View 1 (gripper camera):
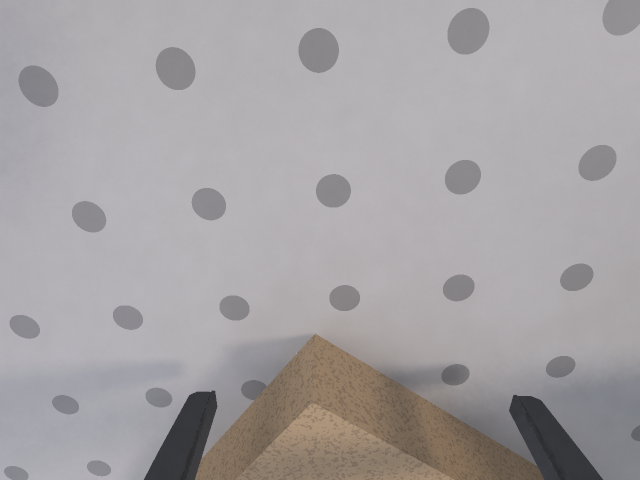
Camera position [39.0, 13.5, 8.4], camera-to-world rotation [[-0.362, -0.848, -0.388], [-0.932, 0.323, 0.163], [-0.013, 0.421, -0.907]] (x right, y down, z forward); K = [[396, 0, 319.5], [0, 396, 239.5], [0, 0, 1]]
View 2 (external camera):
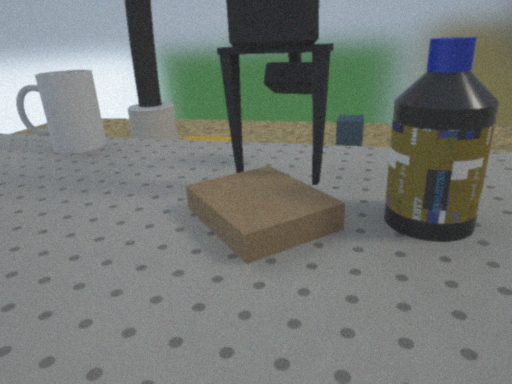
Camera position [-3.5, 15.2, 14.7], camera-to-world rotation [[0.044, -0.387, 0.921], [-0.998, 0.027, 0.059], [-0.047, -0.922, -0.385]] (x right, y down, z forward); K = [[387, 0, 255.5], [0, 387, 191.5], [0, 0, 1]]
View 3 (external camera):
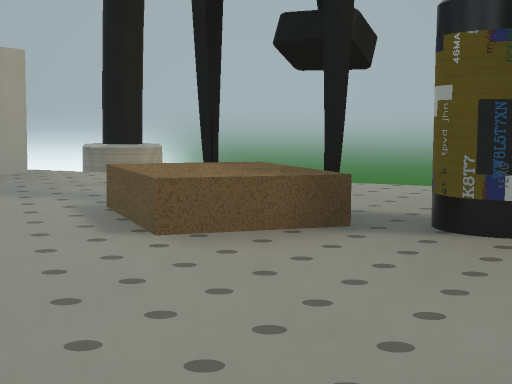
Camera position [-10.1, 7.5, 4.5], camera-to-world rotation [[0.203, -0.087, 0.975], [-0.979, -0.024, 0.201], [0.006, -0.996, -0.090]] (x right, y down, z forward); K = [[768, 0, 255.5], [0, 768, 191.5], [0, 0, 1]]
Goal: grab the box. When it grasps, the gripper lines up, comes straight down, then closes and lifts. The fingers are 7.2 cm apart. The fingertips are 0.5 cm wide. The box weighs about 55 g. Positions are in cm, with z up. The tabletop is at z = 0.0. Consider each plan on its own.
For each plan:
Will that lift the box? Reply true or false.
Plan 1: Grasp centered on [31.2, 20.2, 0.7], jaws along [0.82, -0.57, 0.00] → false
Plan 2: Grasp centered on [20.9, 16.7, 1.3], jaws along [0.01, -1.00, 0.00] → false
